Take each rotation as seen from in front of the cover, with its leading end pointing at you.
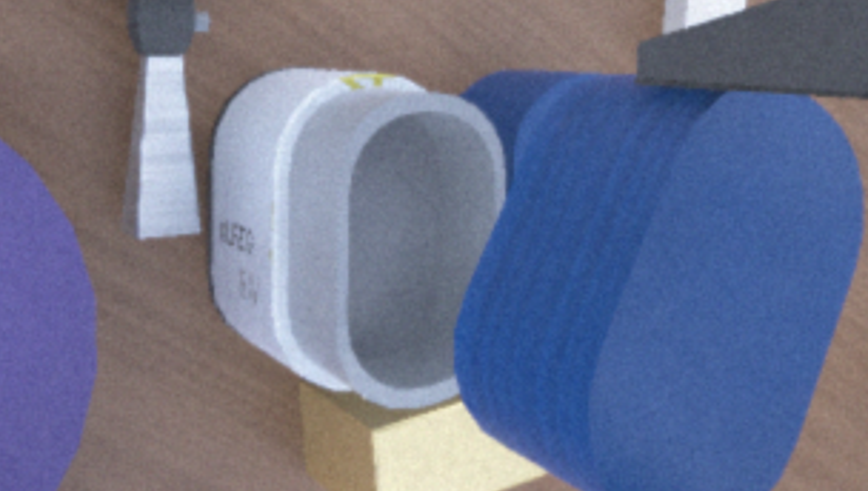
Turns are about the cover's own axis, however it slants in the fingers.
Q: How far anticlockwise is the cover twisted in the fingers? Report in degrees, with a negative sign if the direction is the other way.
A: +28

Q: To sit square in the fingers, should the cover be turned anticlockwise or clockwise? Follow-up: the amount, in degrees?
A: 28 deg clockwise
